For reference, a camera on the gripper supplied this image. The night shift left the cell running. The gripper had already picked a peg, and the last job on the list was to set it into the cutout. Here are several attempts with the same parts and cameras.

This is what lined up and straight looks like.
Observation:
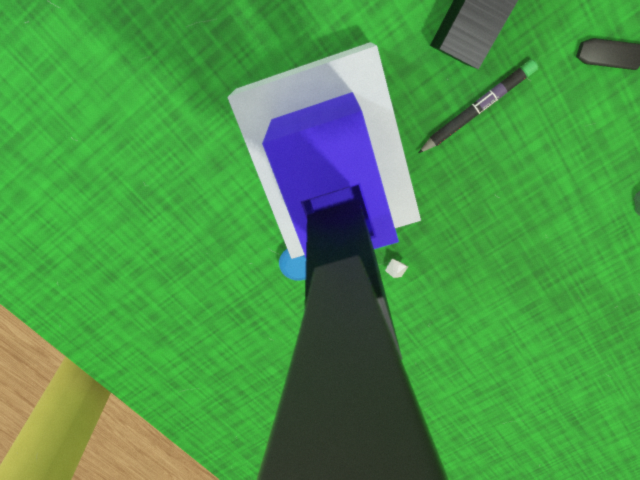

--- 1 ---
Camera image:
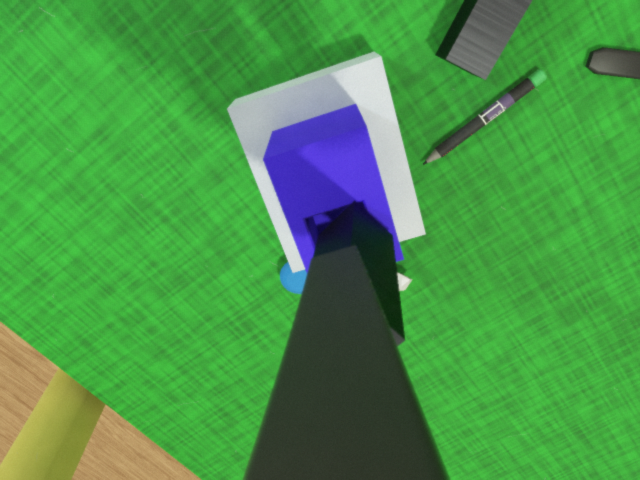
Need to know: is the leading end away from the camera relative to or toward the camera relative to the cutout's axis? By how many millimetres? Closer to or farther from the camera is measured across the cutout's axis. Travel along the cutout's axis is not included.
toward, 0.9 mm
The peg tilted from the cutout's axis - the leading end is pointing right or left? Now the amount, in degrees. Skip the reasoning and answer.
right, 5.8°
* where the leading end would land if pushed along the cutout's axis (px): [354, 233]
